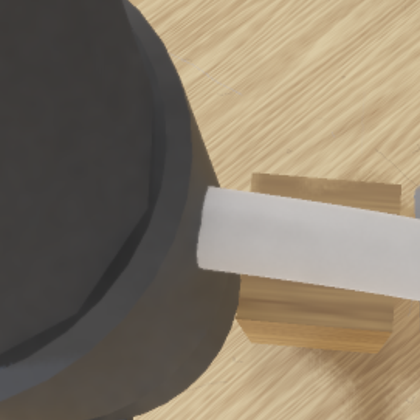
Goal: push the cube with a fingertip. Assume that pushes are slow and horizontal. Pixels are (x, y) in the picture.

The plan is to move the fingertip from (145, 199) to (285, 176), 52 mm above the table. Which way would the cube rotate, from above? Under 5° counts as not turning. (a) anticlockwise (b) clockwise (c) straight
b
